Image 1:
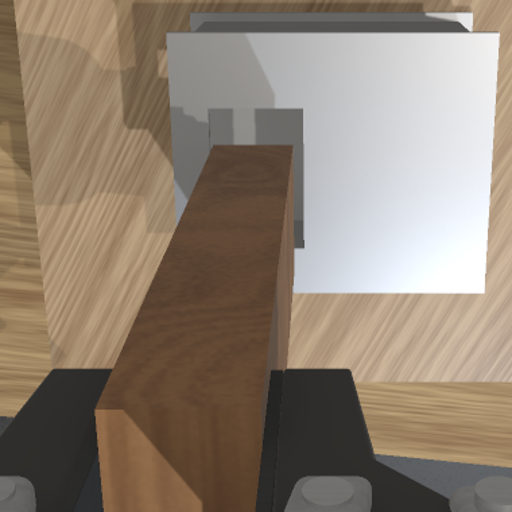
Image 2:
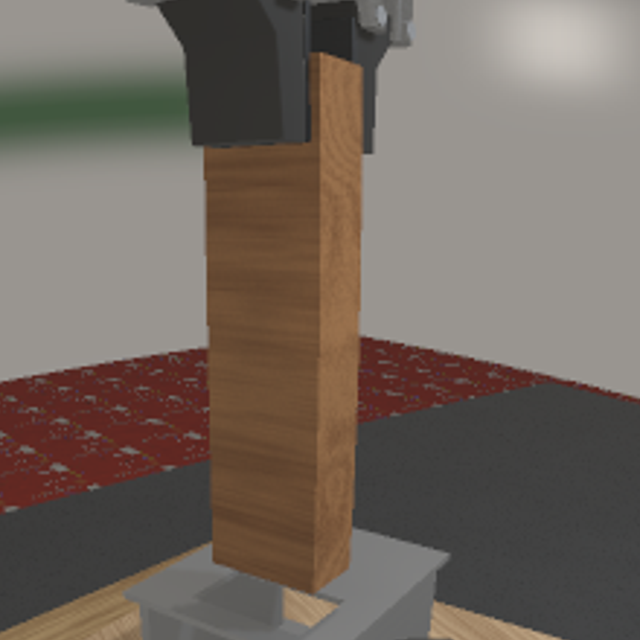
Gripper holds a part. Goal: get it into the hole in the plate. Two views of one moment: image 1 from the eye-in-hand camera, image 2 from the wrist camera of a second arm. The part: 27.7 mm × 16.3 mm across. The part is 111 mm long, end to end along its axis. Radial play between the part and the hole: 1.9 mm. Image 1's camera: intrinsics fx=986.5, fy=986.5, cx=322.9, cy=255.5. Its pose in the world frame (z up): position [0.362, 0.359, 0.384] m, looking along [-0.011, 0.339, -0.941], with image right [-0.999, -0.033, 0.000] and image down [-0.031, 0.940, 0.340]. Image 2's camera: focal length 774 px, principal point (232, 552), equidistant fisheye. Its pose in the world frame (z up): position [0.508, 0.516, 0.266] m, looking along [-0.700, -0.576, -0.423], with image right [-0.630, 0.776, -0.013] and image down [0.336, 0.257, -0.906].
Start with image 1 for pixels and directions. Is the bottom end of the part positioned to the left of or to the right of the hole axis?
right
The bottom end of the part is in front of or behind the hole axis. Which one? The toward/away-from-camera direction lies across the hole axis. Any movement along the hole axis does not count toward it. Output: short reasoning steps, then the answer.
Image 1: tip at (254, 209), hole at (257, 180)
Image 2: tip at (281, 565), hole at (268, 599)
Let g be the gap along the axis, d the offset away from image 1's camera, and s the offset to the right in image 1
s ≈ 0.9 mm
In image 1 it looks 6.1 mm out along the axis: 0.27 g + 0.96 d - 0.01 s = 6.1
In image 2 it looks 7.9 mm out along the axis: 0.88 g - 0.36 d + 0.32 s = 7.9
Solving: g = 10.1 mm, d = 3.5 mm
So: behind
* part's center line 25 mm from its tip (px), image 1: (246, 249)
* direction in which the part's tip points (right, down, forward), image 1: [0.00, -0.34, 0.94]
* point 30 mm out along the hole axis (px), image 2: (268, 482)
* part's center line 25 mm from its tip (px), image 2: (282, 464)
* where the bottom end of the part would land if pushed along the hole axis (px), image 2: (280, 603)
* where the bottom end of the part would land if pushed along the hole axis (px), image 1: (257, 196)
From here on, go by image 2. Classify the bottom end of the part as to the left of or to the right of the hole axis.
right
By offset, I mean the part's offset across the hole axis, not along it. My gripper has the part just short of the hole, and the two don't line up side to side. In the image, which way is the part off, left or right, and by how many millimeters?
Right, 3.0 mm
